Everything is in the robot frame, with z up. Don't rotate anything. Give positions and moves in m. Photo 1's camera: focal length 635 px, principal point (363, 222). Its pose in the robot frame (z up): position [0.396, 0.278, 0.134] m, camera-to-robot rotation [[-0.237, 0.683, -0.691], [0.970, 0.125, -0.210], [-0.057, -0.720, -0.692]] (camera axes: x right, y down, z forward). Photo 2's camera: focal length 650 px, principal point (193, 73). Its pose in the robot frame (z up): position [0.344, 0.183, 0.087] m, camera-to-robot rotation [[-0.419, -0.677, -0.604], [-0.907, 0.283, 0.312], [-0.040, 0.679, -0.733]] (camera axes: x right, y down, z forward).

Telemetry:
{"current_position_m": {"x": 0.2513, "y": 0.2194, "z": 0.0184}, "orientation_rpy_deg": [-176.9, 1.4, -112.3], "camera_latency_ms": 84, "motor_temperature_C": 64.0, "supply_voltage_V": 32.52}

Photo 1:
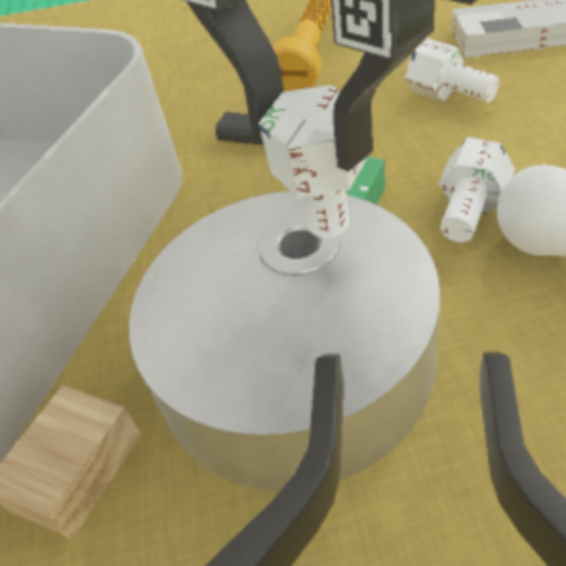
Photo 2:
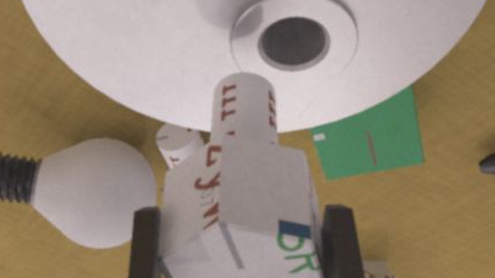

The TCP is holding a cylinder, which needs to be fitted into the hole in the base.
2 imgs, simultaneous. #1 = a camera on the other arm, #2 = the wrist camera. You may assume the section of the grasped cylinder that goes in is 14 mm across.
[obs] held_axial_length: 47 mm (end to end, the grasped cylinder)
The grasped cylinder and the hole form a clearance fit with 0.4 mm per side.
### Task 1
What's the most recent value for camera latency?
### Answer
84 ms

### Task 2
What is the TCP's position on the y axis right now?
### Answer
0.2194 m
